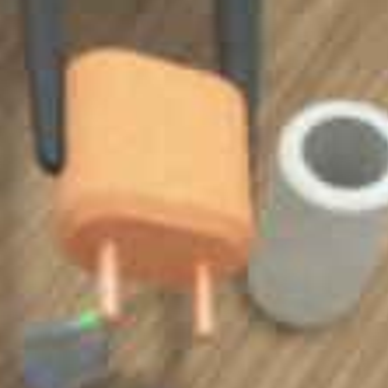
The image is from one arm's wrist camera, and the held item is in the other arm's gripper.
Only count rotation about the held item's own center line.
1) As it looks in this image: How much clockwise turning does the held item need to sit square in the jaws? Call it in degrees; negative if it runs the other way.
+12.0

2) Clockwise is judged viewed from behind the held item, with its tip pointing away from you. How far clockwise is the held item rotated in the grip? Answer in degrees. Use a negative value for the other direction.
+12.0

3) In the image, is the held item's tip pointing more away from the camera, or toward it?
toward

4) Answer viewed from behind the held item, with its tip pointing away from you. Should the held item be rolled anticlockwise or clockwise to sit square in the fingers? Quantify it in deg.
anticlockwise, 12.0 degrees

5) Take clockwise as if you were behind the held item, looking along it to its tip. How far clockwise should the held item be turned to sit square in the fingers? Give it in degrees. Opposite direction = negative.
-12.0
